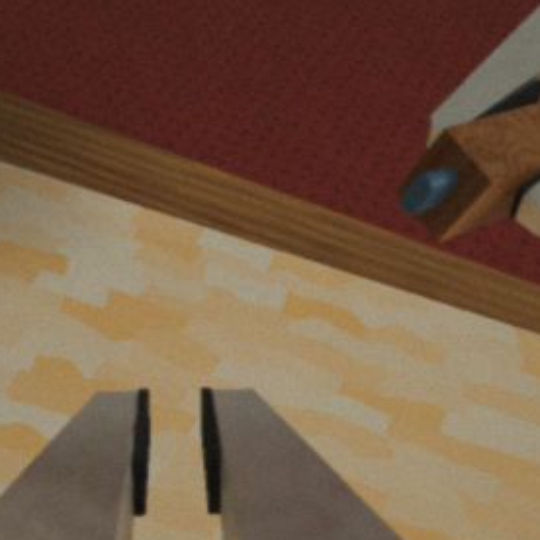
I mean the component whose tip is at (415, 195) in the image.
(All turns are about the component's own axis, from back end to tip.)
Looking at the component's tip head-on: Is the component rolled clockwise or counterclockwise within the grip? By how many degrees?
12 deg clockwise
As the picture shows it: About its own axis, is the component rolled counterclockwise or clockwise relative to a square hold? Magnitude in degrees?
12 deg clockwise
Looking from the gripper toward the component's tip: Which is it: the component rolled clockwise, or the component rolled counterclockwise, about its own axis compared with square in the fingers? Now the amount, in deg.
12 deg counterclockwise
